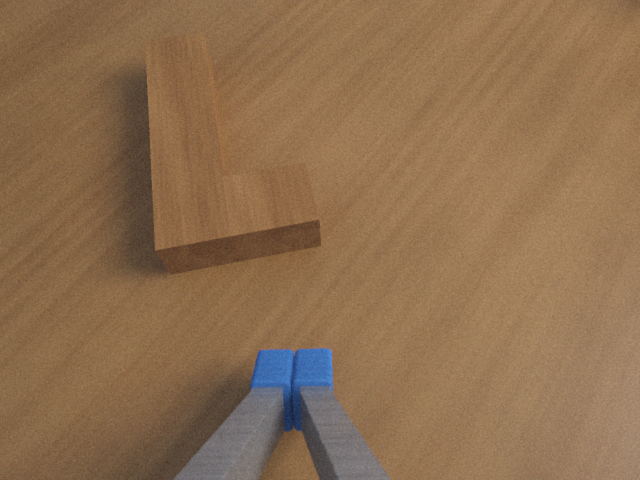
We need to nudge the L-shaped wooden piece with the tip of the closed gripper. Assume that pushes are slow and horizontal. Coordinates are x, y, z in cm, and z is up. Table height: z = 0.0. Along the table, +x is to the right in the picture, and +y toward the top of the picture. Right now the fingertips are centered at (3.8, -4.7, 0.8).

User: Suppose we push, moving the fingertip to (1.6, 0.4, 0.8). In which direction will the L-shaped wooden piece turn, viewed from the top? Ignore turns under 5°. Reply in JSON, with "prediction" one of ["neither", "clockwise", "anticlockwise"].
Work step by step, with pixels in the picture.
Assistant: The push goes from (295, 372) to (226, 205).
In the picture, it goes mostly up.
The center of mass is at (206, 156).
The push's line passes through the center of mass.
Pushing up, through the center of mass, slides it with almost no turn.
Answer: {"prediction": "neither"}

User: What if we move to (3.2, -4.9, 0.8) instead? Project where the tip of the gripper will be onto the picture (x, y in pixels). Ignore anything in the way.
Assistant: (273, 377)
